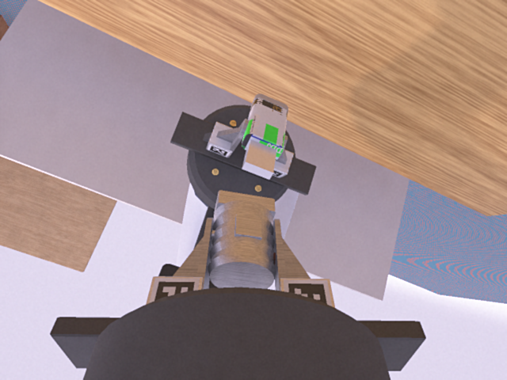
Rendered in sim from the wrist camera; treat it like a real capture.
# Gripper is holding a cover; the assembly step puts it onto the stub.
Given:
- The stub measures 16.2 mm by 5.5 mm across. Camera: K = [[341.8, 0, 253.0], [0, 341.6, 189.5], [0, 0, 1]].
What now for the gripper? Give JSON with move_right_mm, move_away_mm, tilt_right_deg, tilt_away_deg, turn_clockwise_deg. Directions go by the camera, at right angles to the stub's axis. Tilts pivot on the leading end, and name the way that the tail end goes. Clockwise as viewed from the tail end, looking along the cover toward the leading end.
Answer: {"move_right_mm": 3.1, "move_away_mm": 6.0, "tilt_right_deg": -7, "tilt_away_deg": 5, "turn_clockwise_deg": 10}

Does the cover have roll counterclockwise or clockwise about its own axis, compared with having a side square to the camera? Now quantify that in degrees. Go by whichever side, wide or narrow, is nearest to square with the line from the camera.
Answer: Clockwise, 10 deg

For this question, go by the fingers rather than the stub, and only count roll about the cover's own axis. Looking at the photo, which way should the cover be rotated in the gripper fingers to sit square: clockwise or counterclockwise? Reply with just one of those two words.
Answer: counterclockwise

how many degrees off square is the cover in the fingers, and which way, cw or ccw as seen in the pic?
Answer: 11° cw
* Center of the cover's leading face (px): [244, 205]
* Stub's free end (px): [257, 170]
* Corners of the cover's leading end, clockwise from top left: [218, 189], [275, 198], [267, 220], [214, 212]
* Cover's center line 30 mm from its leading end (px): [242, 259]
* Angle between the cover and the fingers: 0 deg
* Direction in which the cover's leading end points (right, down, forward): [0.00, -0.66, 0.75]
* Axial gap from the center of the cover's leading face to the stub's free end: 31 mm
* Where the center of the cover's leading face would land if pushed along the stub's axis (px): [253, 161]
